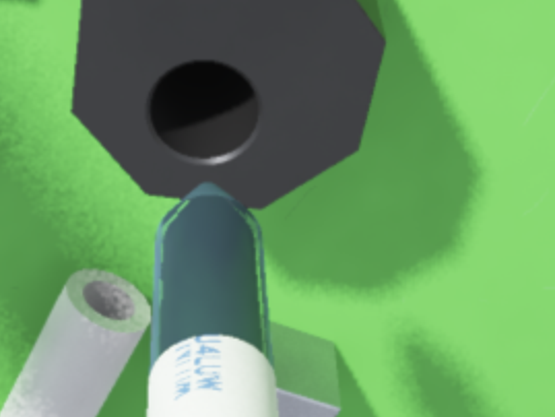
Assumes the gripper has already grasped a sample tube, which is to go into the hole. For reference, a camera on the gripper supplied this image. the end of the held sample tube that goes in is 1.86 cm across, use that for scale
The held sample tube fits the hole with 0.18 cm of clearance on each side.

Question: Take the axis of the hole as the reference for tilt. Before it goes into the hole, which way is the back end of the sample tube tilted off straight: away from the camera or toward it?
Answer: The back end is tilted 3° toward the camera.

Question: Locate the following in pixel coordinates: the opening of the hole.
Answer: [204, 113]

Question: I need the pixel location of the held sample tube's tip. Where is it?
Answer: [207, 193]

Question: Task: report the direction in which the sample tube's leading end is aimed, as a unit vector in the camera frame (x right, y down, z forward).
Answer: [-0.02, -0.59, 0.81]

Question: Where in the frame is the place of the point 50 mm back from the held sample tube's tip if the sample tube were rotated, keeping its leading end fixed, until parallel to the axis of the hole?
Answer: [205, 369]

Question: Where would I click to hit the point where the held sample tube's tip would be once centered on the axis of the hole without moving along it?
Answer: [202, 197]

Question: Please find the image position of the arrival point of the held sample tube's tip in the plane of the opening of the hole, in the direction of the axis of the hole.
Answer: [208, 109]
